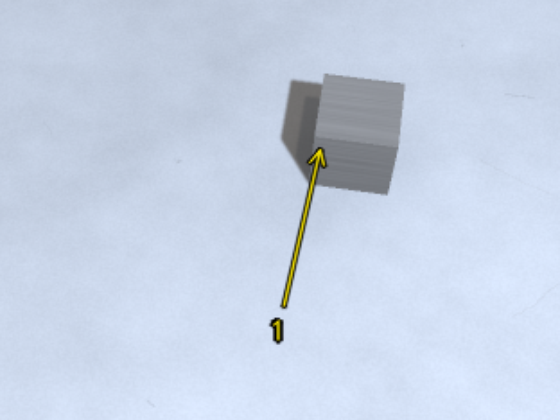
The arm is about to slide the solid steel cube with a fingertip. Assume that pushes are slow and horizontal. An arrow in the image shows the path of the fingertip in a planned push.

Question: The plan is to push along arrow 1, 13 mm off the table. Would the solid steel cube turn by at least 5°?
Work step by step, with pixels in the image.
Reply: The push goes from (283, 306) to (320, 150).
In the image, it goes mostly up.
The center of mass is at (356, 134).
The push's line passes left of the center of mass.
Pushing up, left of the center of mass, turns it clockwise.
Answer: Yes.
